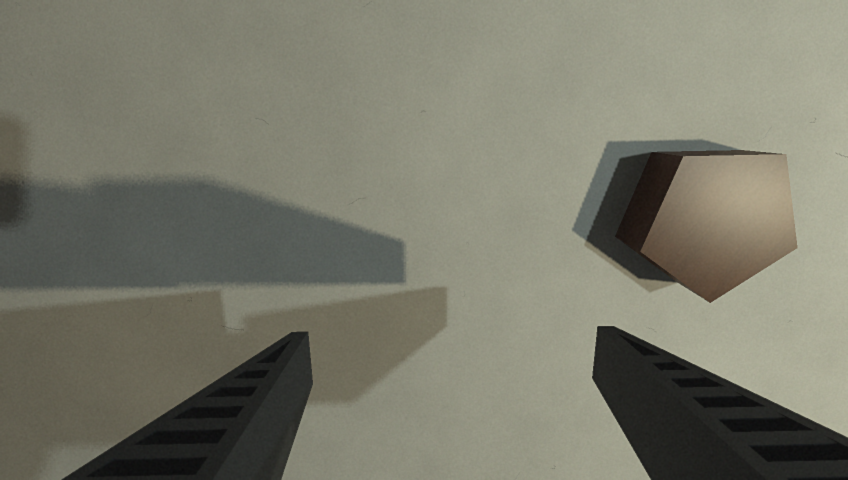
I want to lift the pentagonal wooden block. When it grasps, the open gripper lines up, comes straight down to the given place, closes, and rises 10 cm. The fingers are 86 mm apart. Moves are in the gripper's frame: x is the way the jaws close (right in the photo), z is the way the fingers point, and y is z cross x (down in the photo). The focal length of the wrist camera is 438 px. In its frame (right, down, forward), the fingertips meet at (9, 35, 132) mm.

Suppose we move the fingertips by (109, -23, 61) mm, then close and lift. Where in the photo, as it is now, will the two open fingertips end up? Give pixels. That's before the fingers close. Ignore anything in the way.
(595, 229) and (795, 225)

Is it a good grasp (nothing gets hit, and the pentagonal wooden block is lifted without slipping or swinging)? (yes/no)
yes
